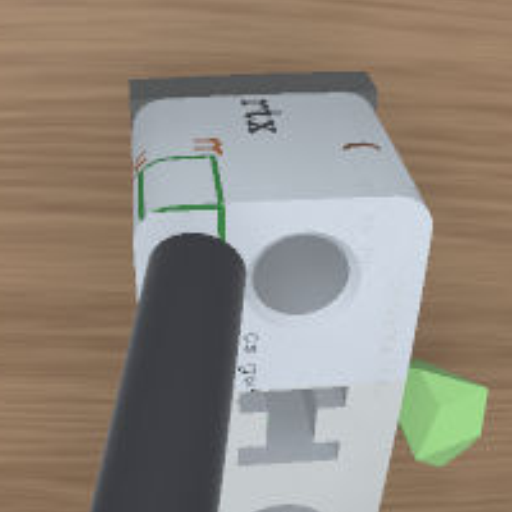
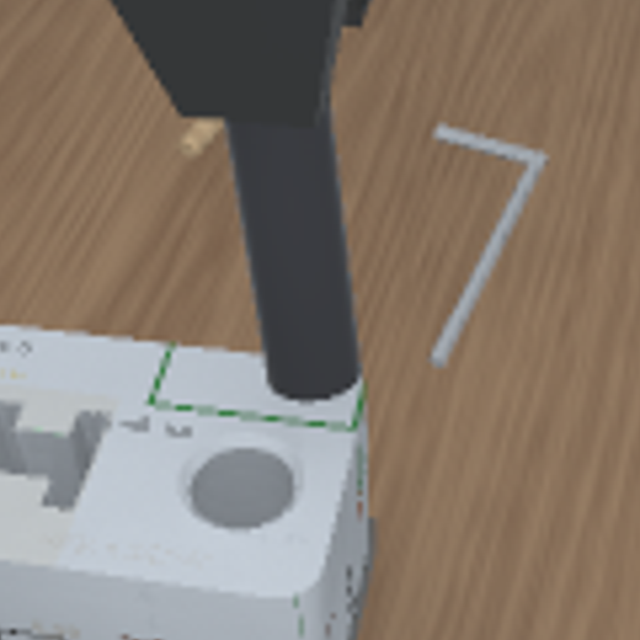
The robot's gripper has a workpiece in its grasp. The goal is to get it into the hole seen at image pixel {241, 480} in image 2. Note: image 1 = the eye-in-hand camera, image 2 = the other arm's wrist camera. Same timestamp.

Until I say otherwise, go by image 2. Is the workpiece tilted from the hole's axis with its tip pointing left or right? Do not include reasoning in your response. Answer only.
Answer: Right

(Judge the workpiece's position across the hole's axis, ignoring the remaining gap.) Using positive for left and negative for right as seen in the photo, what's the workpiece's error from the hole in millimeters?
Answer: -11 mm

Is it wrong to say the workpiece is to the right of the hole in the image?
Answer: No

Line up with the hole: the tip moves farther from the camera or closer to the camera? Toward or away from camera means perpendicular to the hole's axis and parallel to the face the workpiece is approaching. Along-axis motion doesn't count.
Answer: Closer

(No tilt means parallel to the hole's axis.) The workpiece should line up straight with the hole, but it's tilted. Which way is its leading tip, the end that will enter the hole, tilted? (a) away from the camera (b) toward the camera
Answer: b
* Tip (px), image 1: [196, 271]
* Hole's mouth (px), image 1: [302, 282]
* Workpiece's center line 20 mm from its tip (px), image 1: [176, 391]
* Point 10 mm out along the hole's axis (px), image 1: [314, 328]
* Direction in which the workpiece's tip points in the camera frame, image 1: [0.17, -0.70, 0.69]
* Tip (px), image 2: [314, 373]
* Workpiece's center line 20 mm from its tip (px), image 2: [295, 240]
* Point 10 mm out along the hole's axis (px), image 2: [234, 428]
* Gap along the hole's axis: 0.6 cm
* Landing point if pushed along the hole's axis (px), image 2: [316, 403]
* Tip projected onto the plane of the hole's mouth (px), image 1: [194, 245]

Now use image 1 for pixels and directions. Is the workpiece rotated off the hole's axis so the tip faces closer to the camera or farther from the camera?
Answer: Closer

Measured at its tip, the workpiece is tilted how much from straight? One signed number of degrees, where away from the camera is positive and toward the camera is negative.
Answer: -5°
